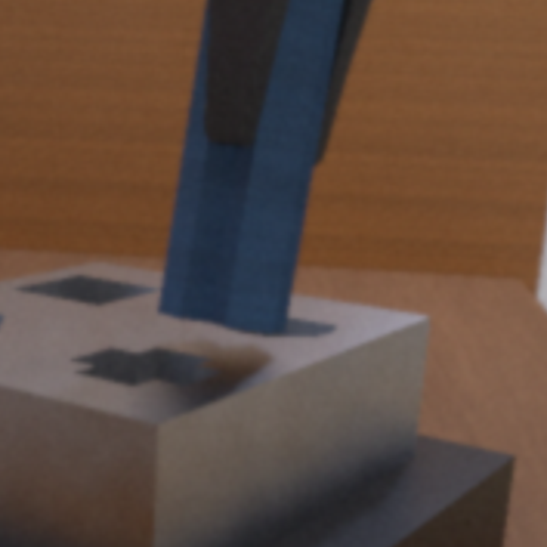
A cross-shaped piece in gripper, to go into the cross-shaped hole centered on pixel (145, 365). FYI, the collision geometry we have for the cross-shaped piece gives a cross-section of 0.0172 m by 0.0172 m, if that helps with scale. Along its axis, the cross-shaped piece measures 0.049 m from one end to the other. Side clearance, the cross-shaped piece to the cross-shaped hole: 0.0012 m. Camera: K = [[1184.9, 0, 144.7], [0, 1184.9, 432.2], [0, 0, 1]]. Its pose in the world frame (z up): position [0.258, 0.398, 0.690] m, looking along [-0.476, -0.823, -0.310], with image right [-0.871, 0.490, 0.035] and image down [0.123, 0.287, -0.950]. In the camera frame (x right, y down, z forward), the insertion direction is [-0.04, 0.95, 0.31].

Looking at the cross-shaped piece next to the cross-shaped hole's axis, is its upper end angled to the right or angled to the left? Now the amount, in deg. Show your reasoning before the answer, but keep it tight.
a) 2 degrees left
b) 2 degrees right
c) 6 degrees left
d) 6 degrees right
Bottom at [221, 322]
20 mm back along its center line: [244, 184]
If it were straight, that would be at [229, 183]
The difference has a component of 15.9 px to the right
At about 7.07 px/mm, that's 15.9 / 7.07 = 2.2 mm
Its upper end leans asin(2.2 / 20) = 6° that way, so its bottom points to the left
So: d

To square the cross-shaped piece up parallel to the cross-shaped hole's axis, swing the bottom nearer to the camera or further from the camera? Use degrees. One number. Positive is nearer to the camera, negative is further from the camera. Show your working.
If it were straight, the cross-shaped piece would be seen about 77° from end-on
It's seen about 86° from end-on
Its upper end leans 86 - 77 = 9° further from the camera, so its bottom points nearer to the camera
So: -9

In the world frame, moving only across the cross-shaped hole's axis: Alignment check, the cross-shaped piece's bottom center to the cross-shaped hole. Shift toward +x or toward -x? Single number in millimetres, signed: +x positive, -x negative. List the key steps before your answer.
Move to the right ≈ -10.4 mm, along [-0.85, 0.53, 0.00]
Move further from the camera ≈ -10.6 mm, along [-0.53, -0.85, 0.00]
x: -10.4 × -0.85 + -10.6 × -0.53 = 14.5 mm
So: 14.5

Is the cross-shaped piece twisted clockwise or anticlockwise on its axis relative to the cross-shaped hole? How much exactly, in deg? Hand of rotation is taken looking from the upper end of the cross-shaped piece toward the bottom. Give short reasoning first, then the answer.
Across its bottom, its midline runs from [168, 315] to [272, 329]
Matched to the cross-shaped hole, that would run from [189, 320] to [250, 324]
So it's rolled about 32° clockwise
So: Clockwise, 32 degrees

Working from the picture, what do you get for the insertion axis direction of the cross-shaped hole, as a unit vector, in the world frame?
[0.00, 0.00, -1.00]

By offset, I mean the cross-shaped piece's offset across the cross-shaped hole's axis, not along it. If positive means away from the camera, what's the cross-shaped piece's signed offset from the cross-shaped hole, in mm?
+10.6 mm

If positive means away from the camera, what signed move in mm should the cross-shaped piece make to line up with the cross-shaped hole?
-10.6 mm

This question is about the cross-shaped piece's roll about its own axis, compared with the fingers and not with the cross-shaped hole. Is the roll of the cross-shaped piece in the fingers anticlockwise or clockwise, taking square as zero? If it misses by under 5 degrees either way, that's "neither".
Clockwise

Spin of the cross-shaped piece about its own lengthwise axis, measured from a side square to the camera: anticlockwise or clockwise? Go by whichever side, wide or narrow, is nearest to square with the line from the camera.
Anticlockwise

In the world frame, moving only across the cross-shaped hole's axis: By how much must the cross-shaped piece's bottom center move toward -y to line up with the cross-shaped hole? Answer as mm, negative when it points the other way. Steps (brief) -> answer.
Move to the right ≈ -10.4 mm, along [-0.85, 0.53, 0.00]
Move further from the camera ≈ -10.6 mm, along [-0.53, -0.85, 0.00]
y: -10.4 × 0.53 + -10.6 × -0.85 = 3.5 mm
So: -3.5

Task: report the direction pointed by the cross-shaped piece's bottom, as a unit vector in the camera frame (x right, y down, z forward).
[-0.15, 0.97, 0.16]

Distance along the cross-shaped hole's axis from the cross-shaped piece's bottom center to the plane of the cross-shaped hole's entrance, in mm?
4.2 mm

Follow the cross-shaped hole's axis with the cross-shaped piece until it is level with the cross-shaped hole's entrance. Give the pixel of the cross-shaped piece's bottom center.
[219, 350]

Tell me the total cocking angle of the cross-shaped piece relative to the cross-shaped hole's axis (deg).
11 degrees
